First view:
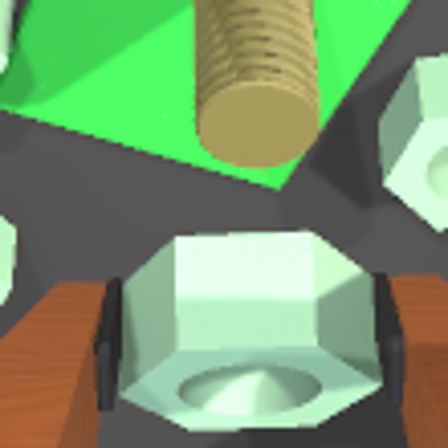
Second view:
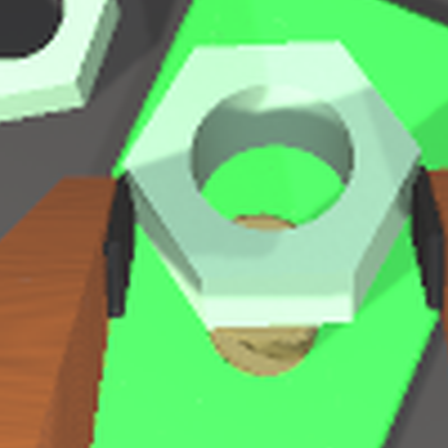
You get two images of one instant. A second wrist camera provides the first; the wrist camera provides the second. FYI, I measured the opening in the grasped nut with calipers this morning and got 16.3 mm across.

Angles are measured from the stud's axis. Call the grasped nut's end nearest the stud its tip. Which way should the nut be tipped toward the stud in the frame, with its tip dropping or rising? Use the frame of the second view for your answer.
rising
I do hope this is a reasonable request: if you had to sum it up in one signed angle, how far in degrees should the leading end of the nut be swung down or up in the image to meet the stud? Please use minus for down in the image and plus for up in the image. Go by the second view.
+14°
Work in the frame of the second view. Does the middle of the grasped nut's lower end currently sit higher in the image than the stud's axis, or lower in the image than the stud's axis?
Higher
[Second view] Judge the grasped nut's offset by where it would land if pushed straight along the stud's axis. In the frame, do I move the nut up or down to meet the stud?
down
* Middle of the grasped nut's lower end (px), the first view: (246, 280)
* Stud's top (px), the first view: (257, 128)
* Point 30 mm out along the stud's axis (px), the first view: (264, 323)
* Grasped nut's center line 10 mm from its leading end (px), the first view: (248, 361)
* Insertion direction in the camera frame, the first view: [-0.01, -0.80, 0.61]
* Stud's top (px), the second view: (259, 277)
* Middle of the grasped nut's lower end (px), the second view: (273, 214)
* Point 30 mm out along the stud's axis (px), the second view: (255, 232)
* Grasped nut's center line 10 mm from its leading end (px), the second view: (272, 172)
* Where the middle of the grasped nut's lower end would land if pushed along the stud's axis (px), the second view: (274, 247)
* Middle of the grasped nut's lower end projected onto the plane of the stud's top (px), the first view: (242, 149)
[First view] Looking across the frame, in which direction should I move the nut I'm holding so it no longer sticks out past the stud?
To the right.
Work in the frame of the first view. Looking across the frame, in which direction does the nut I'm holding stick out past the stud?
To the left.
